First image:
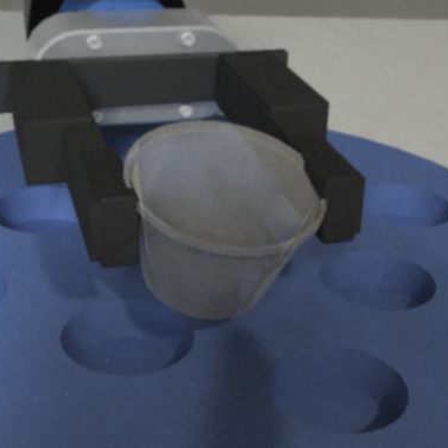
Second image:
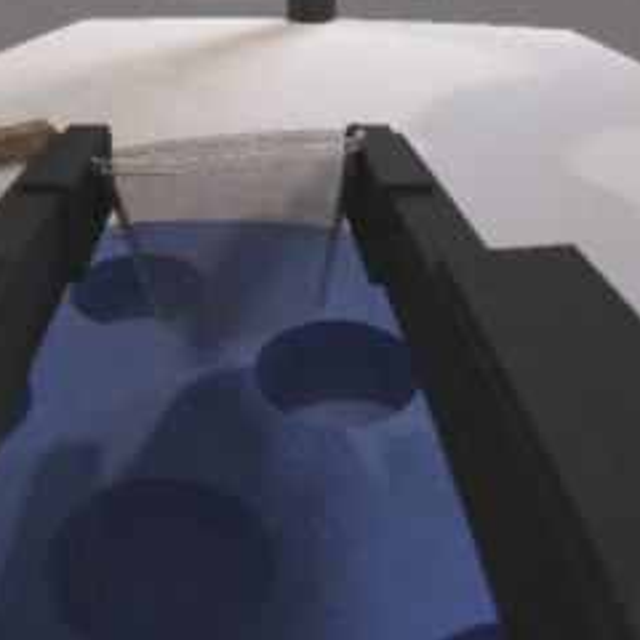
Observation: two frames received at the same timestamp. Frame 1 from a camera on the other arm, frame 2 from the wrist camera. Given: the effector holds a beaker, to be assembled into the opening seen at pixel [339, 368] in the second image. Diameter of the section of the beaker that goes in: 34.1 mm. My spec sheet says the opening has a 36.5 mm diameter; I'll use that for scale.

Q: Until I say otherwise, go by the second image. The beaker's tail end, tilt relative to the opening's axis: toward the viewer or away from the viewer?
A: away
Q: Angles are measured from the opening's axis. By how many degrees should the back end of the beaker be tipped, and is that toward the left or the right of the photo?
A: 5°, toward the right.
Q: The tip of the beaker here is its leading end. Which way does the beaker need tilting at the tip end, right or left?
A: Left
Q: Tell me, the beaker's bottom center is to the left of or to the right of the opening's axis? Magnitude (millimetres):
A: left, 21 mm
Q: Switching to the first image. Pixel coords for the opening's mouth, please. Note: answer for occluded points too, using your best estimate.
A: (128, 335)
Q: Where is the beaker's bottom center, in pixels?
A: (203, 273)
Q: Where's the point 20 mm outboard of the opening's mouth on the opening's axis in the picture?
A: (129, 271)
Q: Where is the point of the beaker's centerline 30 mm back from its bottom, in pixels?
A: (224, 187)
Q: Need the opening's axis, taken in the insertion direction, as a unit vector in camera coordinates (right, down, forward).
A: [-0.06, 0.93, 0.36]
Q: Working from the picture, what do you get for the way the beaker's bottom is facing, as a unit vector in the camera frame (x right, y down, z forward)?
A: [-0.20, 0.81, 0.55]
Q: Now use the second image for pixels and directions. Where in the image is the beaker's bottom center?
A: (241, 305)
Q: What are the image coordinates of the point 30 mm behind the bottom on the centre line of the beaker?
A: (227, 156)
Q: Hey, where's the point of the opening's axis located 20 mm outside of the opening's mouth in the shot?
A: (345, 292)
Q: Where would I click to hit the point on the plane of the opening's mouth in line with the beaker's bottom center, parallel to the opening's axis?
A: (242, 370)
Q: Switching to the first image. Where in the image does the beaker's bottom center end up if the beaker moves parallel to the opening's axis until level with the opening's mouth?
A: (201, 327)
